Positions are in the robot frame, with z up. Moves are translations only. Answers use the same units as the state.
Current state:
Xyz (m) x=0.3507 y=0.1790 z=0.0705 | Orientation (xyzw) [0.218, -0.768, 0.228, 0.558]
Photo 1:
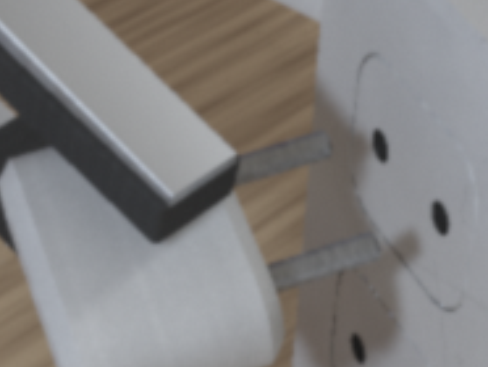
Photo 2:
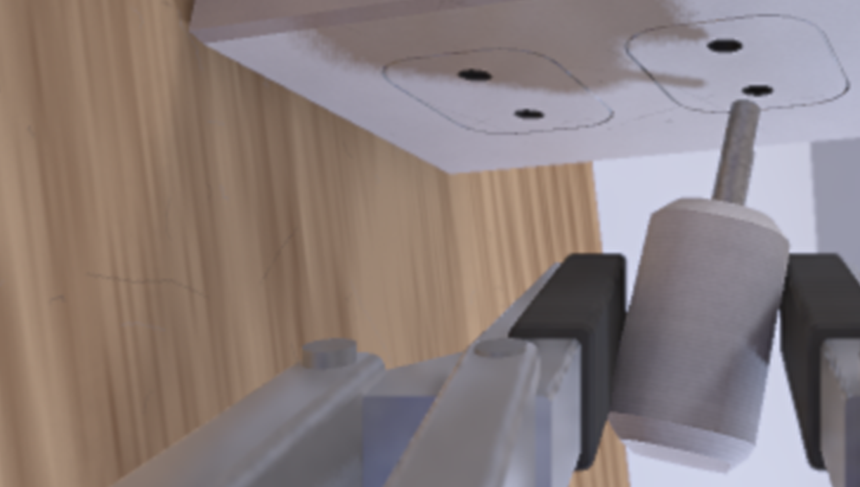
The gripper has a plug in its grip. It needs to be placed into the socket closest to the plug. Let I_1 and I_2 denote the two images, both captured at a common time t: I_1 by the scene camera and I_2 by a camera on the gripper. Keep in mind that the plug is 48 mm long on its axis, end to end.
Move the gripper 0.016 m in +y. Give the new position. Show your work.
Now at x=0.3507 y=0.1790 z=0.0705
Move by x=0.0000 y=0.0160 z=0.0000
x: 0.3507 + 0.0000 = 0.3507
y: 0.1790 + 0.0160 = 0.1950
z: 0.0705 + 0.0000 = 0.0705
Answer: x=0.3507 y=0.1950 z=0.0705

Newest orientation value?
[0.218, -0.768, 0.228, 0.558]
